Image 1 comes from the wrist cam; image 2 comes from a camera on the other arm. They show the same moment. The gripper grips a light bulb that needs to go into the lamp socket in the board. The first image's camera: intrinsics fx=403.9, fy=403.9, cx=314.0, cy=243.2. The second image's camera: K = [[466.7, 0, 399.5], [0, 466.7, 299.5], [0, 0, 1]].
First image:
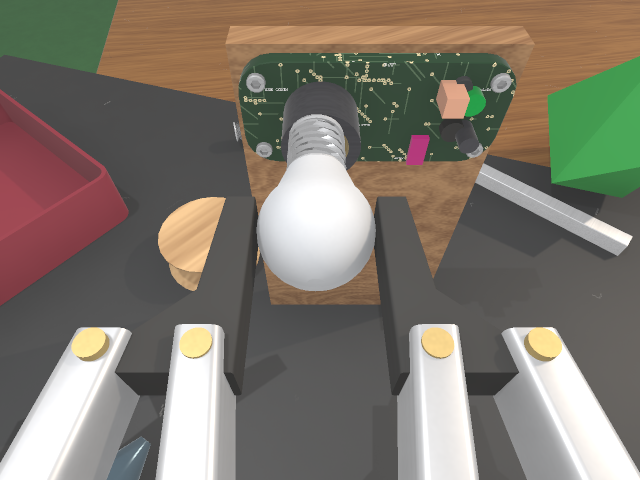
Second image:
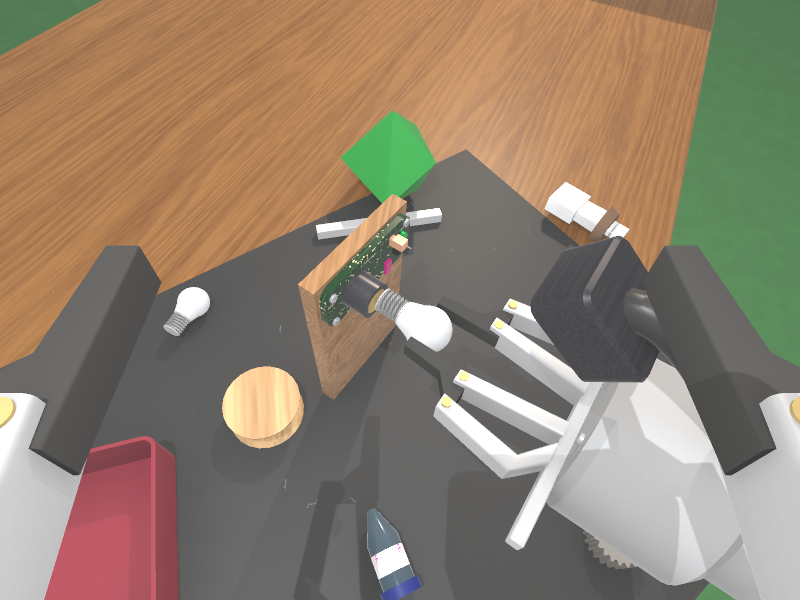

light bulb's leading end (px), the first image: [316, 135]
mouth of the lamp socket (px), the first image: [320, 148]
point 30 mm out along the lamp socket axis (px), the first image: [322, 235]
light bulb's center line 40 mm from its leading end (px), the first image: [315, 276]
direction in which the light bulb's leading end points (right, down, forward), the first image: [0.01, -0.83, 0.56]
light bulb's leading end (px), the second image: [382, 298]
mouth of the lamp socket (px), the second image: [376, 301]
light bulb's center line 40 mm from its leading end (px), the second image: [445, 340]
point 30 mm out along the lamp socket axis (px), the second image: [421, 329]
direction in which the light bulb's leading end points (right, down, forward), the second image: [-0.81, -0.53, 0.24]
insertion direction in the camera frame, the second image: [-0.82, -0.50, 0.28]
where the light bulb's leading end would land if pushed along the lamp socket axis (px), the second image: [374, 294]
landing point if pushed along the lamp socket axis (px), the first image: [316, 123]
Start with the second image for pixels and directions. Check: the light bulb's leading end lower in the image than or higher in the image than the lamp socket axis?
higher
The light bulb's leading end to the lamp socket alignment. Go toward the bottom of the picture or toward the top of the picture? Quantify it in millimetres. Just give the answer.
down, 3 mm
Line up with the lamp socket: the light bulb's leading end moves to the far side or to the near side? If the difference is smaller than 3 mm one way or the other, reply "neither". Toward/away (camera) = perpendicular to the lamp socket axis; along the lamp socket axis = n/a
far side
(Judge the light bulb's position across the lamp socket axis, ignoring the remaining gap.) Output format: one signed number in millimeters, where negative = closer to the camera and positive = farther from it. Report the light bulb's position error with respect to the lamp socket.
-8
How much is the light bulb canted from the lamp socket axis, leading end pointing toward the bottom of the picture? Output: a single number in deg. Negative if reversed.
-2
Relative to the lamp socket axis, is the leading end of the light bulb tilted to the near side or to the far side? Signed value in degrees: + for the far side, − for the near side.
-2
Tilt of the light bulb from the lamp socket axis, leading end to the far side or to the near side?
near side
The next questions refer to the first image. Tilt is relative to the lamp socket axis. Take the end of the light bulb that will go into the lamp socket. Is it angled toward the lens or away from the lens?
Toward the lens
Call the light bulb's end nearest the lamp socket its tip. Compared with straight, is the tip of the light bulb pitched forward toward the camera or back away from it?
The tip is pitched forward toward the camera.
